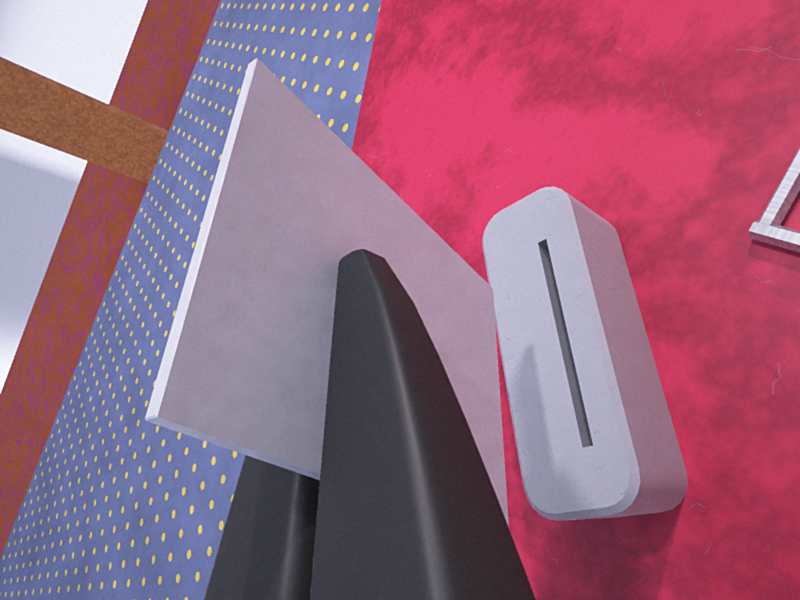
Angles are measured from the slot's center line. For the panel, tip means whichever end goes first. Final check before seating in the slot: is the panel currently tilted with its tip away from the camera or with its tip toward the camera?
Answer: It is tilted with its tip 3.1° away from the camera.

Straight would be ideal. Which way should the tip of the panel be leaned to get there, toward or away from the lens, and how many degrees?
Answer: Toward the lens, 3.1°

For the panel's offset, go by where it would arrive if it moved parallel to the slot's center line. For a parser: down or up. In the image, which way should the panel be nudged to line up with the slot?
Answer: up

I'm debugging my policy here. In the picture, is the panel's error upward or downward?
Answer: Downward

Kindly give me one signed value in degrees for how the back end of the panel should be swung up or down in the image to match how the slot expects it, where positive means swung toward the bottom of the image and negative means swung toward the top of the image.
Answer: +14.1°

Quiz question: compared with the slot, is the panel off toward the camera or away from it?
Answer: Toward it

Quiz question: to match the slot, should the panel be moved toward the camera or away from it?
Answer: Away from it

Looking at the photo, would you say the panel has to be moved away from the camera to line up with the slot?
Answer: Yes
